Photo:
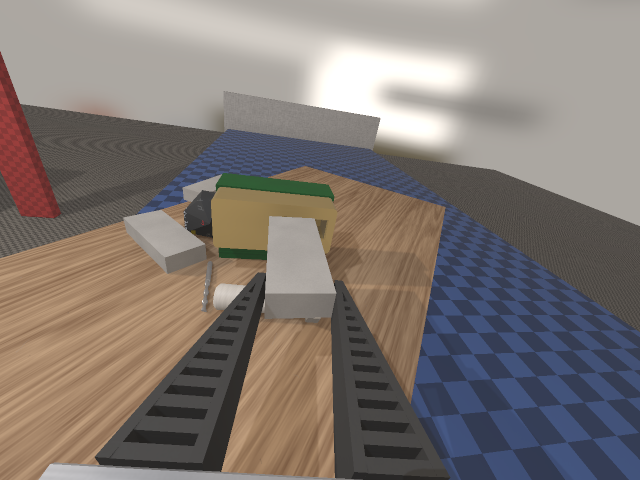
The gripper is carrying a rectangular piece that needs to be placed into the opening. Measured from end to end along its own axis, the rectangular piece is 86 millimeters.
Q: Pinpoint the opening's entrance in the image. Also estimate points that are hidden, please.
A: (304, 228)
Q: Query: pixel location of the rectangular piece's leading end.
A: (291, 226)
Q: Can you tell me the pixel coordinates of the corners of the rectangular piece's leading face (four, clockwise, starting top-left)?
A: (269, 216), (314, 218), (312, 237), (268, 235)
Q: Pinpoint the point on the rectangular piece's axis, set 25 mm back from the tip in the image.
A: (293, 243)
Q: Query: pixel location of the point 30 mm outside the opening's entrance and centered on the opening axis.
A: (308, 248)
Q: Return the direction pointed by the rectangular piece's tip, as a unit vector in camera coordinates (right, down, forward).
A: [-0.15, -0.51, 0.85]
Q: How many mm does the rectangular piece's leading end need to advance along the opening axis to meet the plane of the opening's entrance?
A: 8.3 mm
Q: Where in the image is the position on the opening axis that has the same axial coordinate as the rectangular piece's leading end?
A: (305, 233)
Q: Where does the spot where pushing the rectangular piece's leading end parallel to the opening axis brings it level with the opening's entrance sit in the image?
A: (291, 222)
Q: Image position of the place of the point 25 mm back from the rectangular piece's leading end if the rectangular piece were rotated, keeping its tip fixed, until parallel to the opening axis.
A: (292, 243)
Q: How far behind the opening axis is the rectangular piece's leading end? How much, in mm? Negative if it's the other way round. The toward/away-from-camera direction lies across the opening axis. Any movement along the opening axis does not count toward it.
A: -7.8
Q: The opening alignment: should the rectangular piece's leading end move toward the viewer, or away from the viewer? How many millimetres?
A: away, 7.8 mm
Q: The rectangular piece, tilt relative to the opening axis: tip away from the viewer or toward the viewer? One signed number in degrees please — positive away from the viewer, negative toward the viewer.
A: 0.3
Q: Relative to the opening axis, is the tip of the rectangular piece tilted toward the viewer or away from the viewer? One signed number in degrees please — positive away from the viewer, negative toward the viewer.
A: 0.3
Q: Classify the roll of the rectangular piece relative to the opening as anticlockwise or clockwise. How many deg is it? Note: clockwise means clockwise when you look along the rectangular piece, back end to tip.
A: anticlockwise, 1.8°
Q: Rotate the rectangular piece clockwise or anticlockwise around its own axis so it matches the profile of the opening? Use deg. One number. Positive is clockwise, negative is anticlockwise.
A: 1.8
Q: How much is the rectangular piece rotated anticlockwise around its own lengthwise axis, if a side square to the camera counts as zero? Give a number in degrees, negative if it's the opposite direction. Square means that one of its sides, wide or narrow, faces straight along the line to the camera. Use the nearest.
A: -9.5
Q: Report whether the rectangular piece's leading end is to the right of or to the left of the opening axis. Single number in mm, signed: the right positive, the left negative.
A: -10.5
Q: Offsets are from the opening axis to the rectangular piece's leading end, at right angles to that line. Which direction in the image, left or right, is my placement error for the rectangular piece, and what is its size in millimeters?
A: Left, 10.5 mm
